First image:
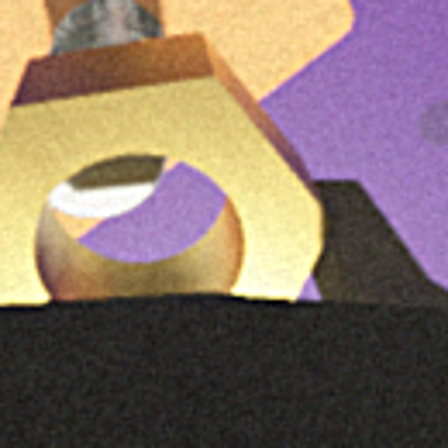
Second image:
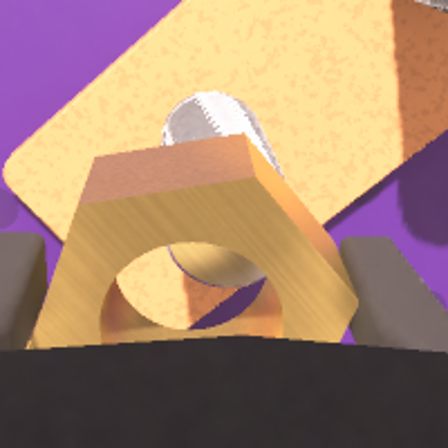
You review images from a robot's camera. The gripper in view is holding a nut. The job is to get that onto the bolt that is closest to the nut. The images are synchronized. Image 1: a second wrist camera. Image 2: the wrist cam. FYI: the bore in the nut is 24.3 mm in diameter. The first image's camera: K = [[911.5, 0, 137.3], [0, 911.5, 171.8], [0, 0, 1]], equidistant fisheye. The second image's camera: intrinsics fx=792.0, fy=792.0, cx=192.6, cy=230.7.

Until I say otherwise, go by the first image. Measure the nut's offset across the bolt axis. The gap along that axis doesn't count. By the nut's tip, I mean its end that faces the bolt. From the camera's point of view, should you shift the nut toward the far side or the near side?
The far side
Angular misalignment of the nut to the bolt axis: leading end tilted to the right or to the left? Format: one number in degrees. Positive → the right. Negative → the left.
-2
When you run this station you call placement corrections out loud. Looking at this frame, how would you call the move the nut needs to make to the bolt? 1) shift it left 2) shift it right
1
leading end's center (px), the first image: (138, 181)
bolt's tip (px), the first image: (91, 148)
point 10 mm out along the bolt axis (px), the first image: (85, 175)
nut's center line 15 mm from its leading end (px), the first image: (138, 231)
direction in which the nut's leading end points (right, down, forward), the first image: [-0.01, -0.38, 0.92]
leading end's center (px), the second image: (191, 261)
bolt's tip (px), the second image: (230, 229)
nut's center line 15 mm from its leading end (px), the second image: (191, 307)
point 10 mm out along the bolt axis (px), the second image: (235, 253)
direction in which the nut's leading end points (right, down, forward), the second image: [-0.01, -0.38, 0.92]
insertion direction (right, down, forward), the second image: [-0.04, -0.38, 0.92]
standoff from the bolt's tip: 12.4 mm
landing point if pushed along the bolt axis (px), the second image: (188, 231)
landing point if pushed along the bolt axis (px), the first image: (140, 148)
